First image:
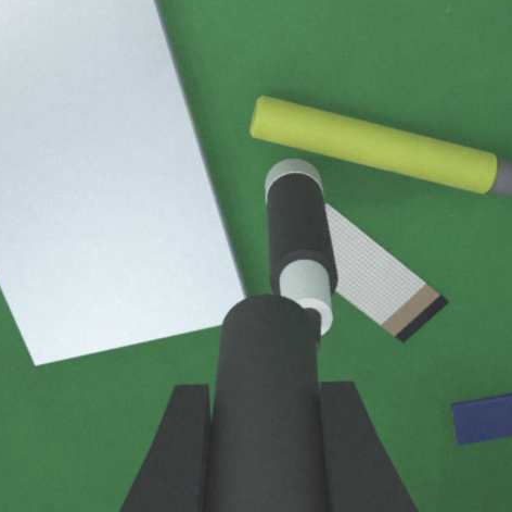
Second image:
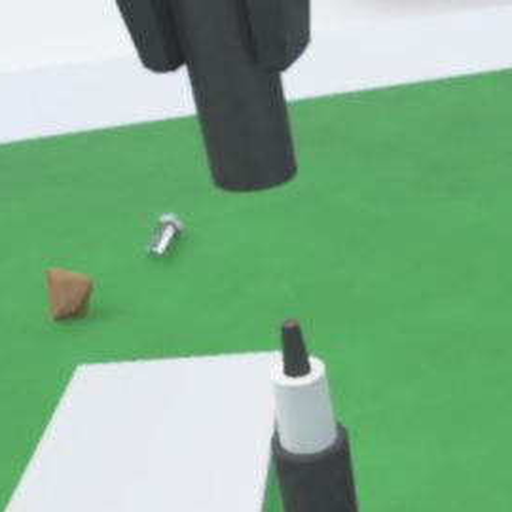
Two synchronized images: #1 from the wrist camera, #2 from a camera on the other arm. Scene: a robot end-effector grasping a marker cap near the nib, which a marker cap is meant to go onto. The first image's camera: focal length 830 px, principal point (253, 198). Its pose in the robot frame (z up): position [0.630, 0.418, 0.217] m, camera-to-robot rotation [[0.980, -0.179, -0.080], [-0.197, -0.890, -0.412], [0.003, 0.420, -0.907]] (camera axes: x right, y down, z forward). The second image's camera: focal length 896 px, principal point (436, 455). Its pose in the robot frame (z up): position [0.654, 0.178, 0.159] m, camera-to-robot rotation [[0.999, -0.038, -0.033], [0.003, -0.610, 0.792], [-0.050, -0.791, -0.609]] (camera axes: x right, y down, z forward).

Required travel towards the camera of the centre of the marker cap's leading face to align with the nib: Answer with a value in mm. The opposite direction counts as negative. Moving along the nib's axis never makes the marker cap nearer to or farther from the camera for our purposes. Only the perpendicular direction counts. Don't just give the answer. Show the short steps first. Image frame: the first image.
The first image: leading end at (267, 333), nib at (311, 347)
The second image: leading end at (255, 177), nib at (289, 322)
Let g be the gap along the axis, d the offset away from the first image's camera, and s the offset to the right in the first image
s ≈ -7.8 mm
In the first image it looks -3.1 mm out along the axis: 0.58 g + 0.82 d + 0.03 s = -3.1
In the second image it looks 27.0 mm out along the axis: 0.88 g - 0.45 d - 0.15 s = 27.0
Solving: g = 20.2 mm, d = -17.8 mm
Final answer: -17.8
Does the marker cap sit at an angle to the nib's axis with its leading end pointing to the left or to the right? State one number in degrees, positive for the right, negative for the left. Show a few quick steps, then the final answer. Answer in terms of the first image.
Leading end at (267, 333)
30 mm back along its center line: (266, 459)
If it were straight, that would be at (271, 459)
The difference has a component of 5.4 px to the left
At about 7.42 px/mm, that's 5.4 / 7.42 = 0.7 mm
Its tail end leans asin(0.7 / 30) = 1° that way, so its leading end points to the right
Final answer: 1
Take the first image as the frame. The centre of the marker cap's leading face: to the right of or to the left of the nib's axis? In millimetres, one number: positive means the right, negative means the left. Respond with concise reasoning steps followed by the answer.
Leading end at (267, 333), nib at (311, 347)
Gap along the axis ≈ 20.3 mm
Pushed straight on, it lands at (265, 272)
Its miss has a component of 40.1 px to the left
Scale that way ≈ 5.16 px/mm
Offset = 40.1 / 5.16 = 7.8 mm
Final answer: -7.8
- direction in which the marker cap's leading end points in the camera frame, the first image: [0.02, -0.42, 0.91]
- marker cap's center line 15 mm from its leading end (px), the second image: (238, 92)
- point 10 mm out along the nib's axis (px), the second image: (280, 272)
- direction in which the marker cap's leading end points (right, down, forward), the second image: [0.07, 0.79, 0.60]
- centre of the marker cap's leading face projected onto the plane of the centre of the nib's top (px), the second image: (273, 277)
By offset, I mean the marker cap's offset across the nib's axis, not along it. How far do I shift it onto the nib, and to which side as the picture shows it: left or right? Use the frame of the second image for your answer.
1.5 mm to the right
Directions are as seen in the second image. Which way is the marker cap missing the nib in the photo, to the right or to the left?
It's missing it to the left.
